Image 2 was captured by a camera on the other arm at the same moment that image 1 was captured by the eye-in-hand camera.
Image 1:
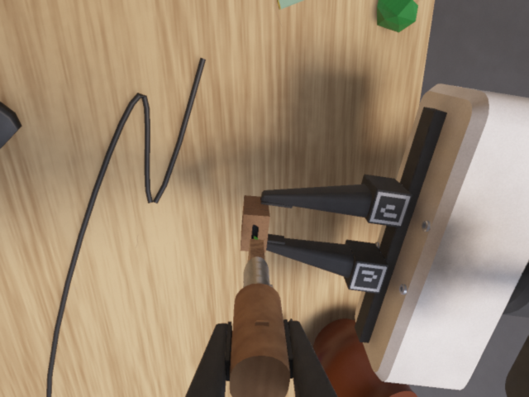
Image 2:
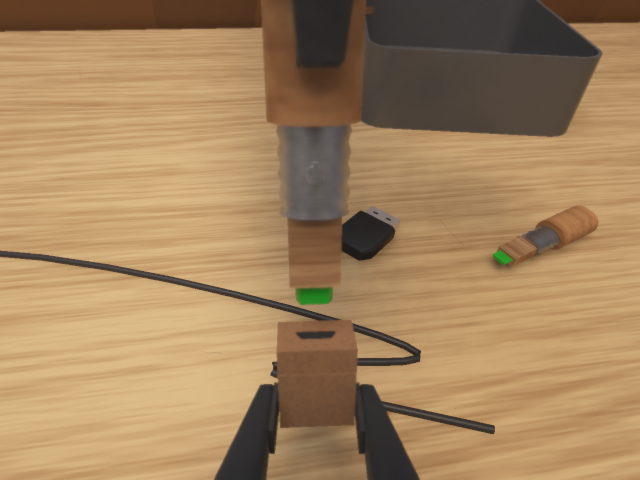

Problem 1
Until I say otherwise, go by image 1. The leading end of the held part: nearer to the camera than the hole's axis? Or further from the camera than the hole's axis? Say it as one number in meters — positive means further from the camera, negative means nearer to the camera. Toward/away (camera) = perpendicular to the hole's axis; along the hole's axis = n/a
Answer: 0.0003
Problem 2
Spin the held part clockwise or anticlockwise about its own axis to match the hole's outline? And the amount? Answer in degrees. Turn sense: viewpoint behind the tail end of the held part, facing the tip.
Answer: 0°
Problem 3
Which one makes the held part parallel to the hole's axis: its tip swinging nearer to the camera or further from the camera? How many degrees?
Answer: 0°
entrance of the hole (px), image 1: x=254, y=234
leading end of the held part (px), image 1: x=255, y=244
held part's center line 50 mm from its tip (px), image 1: x=257, y=324
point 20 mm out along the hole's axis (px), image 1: x=255, y=256
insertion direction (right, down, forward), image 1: [-0.02, -0.38, 0.92]
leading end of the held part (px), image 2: x=314, y=302
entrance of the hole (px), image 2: x=315, y=335
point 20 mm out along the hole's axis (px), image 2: x=315, y=261
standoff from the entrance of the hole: 0.0093 m
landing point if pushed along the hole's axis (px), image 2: x=314, y=335
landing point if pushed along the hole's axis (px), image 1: x=254, y=234
